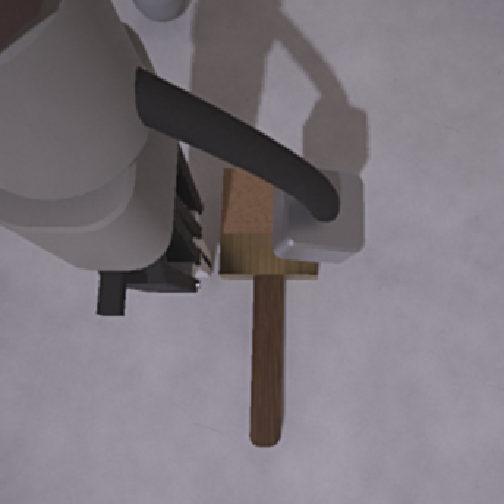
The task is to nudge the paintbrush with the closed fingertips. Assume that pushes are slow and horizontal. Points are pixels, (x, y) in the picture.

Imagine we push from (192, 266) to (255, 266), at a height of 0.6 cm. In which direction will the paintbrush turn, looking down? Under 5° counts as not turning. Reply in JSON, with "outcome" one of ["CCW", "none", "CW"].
{"outcome": "none"}

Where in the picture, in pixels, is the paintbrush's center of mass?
(269, 268)
